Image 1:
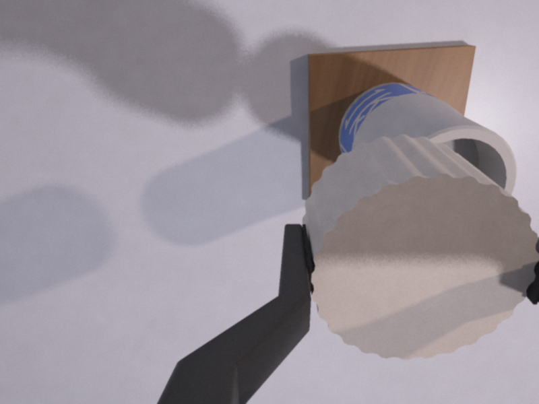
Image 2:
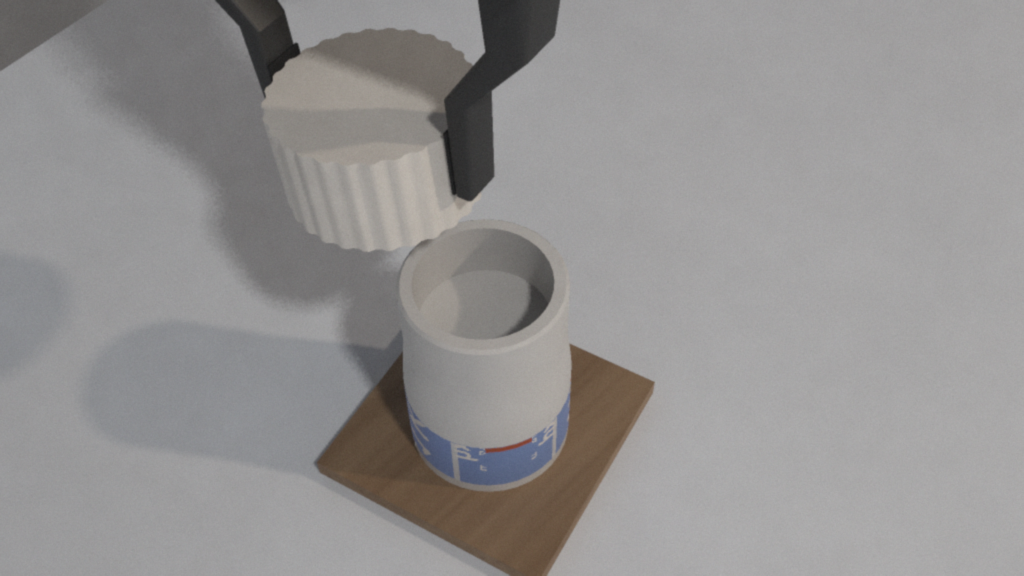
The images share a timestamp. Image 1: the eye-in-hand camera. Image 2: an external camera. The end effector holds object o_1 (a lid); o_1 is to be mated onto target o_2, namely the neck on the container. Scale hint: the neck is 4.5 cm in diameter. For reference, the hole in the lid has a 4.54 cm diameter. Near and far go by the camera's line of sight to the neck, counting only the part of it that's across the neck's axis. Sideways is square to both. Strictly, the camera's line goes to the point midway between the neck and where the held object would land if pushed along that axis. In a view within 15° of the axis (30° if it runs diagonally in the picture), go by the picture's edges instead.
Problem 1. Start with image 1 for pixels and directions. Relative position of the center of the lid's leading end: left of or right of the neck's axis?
Left
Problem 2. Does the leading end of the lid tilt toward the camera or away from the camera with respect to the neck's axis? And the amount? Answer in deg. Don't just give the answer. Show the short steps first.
Leading end at (390, 220)
20 mm back along its center line: (412, 259)
If it were straight, that would be at (417, 260)
The difference has a component of 3.8 px toward the camera
At about 3.32 px/mm, that's 3.8 / 3.32 = 1.1 mm
Its tail end leans asin(1.1 / 20) = 3° that way, so its leading end points away from the camera
Final answer: Away, 3 deg
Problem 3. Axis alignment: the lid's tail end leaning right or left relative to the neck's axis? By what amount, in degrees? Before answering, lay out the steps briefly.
Leading end at (390, 220)
20 mm back along its center line: (412, 259)
If it were straight, that would be at (417, 260)
The difference has a component of 3.6 px left
At about 4.18 px/mm, that's 3.6 / 4.18 = 0.9 mm
Its tail end leans asin(0.9 / 20) = 3° that way, so its leading end points right
Final answer: Left, 3 deg
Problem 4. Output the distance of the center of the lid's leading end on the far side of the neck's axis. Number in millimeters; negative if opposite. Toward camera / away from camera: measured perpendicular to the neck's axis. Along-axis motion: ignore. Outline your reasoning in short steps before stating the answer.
Image 1: leading end at (390, 220), neck at (452, 190)
Image 2: leading end at (387, 178), neck at (482, 281)
Let g be the gap along the axis, d the offset away from image 1's camera, and s the offset to the right in image 1
s ≈ -19.8 mm
In image 1 it looks -5.8 mm out along the axis: 0.6 g + 0.79 d + 0.09 s = -5.8
In image 2 it looks 27.2 mm out along the axis: 0.63 g - 0.77 d + 0.12 s = 27.2
Solving: g = 21.1 mm, d = -21.1 mm
Final answer: -21.1
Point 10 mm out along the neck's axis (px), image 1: (467, 203)
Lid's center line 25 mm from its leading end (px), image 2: (371, 100)
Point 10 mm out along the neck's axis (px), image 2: (481, 256)
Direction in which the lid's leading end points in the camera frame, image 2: [0.06, 0.66, 0.75]
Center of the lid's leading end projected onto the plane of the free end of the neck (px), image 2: (395, 233)
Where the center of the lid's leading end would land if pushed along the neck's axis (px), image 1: (369, 189)
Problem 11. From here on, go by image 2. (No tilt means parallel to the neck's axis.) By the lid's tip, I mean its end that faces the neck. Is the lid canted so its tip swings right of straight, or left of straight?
Right
